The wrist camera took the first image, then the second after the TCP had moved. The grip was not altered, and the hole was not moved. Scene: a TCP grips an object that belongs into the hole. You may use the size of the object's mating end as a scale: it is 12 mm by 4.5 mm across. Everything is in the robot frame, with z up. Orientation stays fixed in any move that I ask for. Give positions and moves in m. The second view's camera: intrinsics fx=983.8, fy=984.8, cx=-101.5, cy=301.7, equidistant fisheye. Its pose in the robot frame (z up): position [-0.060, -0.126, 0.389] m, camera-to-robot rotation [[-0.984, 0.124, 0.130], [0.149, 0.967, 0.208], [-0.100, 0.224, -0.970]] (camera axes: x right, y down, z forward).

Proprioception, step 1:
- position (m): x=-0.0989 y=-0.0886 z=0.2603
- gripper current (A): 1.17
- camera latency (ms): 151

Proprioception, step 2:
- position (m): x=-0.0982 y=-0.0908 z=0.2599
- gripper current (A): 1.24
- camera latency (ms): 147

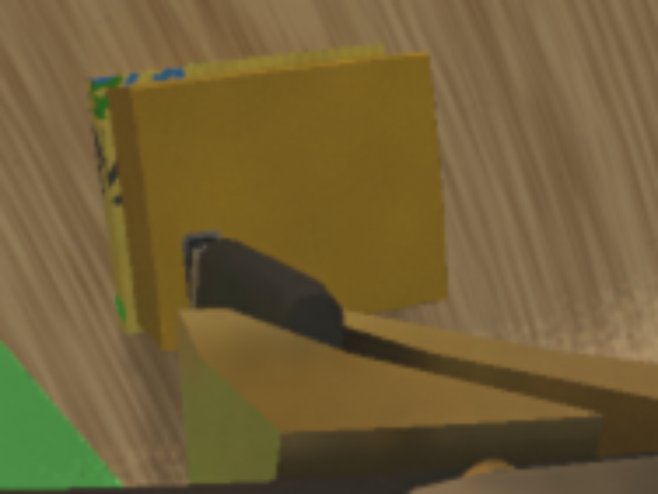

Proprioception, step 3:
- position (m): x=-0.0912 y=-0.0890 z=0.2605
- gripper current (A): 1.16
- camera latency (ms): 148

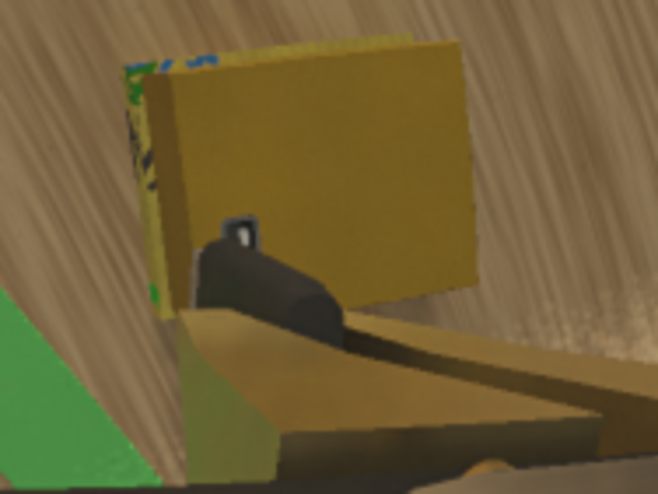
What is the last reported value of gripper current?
1.16 A
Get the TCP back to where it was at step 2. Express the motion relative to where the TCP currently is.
x=-0.0070 y=-0.0018 z=-0.0006
